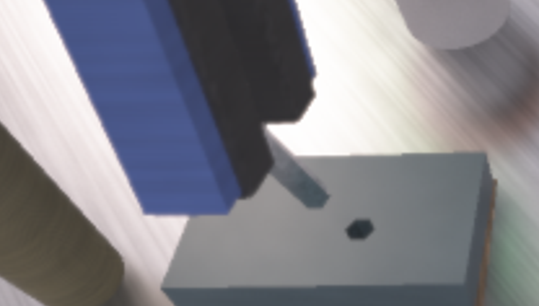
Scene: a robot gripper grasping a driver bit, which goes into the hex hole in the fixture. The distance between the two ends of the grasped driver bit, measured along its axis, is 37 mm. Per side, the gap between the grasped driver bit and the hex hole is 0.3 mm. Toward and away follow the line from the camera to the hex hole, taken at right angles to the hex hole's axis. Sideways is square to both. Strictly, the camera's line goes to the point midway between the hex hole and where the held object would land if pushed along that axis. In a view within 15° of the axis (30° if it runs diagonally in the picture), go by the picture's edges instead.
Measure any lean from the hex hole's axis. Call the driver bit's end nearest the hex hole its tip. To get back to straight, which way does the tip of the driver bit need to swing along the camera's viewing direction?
Toward the camera
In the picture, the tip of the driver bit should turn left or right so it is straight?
left
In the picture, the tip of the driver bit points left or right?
right
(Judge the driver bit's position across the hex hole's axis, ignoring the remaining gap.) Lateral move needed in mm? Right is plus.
4.5 mm
